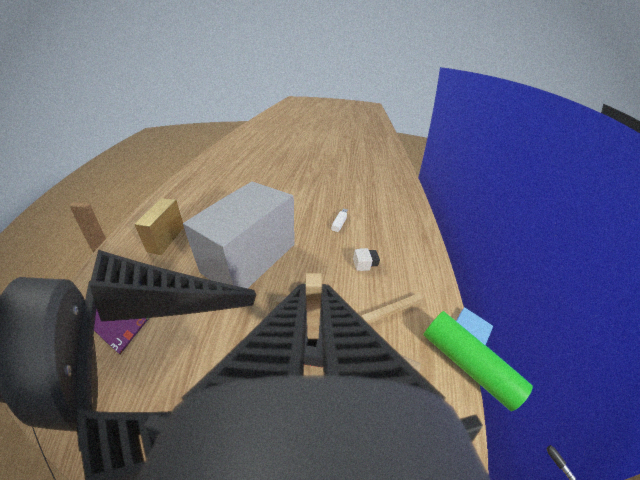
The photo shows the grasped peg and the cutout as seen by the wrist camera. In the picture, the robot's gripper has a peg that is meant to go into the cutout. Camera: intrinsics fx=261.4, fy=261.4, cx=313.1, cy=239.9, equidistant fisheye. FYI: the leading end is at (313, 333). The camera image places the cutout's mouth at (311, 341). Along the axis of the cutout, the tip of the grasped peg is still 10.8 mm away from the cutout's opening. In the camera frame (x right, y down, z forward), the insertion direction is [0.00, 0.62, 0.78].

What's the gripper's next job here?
Swing the peg's rear end 3.2 deg toward the viewer, pivoting on its leading end. Twist it 9.0 deg clockwise, as seen from its rear end. Move the peg 1.1 mm to the left and 3.6 mm toward the viewer. Then slide it straight in.
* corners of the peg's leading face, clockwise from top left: (307, 328), (318, 328), (318, 338), (307, 338)
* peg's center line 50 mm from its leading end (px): (313, 306)
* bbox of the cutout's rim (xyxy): [305, 336, 317, 347]
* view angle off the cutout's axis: 16.1 deg
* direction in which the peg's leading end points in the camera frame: [-0.01, 0.66, 0.75]
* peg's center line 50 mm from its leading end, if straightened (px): (312, 310)
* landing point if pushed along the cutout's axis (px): (313, 337)
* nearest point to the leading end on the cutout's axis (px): (311, 337)
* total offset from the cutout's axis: 3.7 mm
